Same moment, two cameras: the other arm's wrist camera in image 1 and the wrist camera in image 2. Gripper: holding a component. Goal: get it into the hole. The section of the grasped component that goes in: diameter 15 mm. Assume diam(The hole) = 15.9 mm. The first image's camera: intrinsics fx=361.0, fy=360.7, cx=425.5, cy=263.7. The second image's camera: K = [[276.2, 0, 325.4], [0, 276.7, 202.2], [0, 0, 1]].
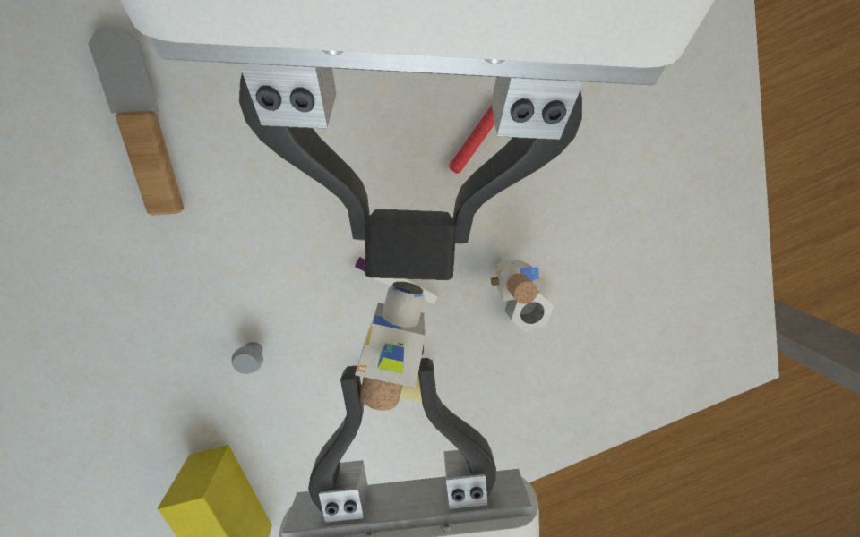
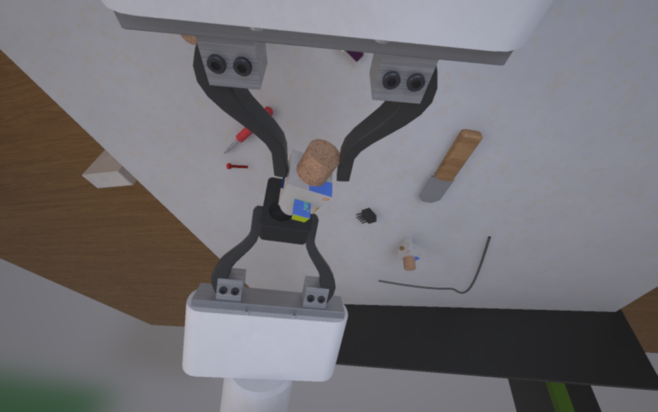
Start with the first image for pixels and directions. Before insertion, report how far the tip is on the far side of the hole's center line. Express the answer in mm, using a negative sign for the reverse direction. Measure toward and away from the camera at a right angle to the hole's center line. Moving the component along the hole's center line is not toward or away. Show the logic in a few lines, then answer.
The first image: tip at [408, 287], hole at [420, 269]
The second image: tip at [289, 206], hole at [281, 210]
Let g be the gap along the axis, d the offset away from the first image's camera, and s the offset to the right in the first image
s ≈ -4.5 mm
In the first image it looks 7.2 mm out along the axis: 0.96 g - 0.29 d = 7.2
In the second image it looks 3.2 mm out along the axis: 0.53 g + 0.85 d - 0.03 s = 3.2
Solving: g = 7.2 mm, d = -0.9 mm
Answer: -0.9
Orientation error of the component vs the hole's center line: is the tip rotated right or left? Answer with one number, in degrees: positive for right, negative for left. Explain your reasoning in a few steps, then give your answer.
Tip at [408, 287]
50 mm back along its center line: [380, 393]
If it were straight, that would be at [404, 397]
The difference has a component of 24.9 px left
At about 2.34 px/mm, that's 24.9 / 2.34 = 10.6 mm
Its back end leans asin(10.6 / 50) = 12° that way, so its tip points right
Answer: 12
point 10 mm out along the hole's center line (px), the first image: [419, 293]
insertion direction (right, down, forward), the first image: [0.04, -0.96, -0.27]
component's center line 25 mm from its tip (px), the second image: [304, 183]
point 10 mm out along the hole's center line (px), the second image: [282, 201]
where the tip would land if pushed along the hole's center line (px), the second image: [288, 212]
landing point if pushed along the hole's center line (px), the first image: [408, 269]
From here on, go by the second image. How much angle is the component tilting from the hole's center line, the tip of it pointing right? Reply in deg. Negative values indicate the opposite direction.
-12
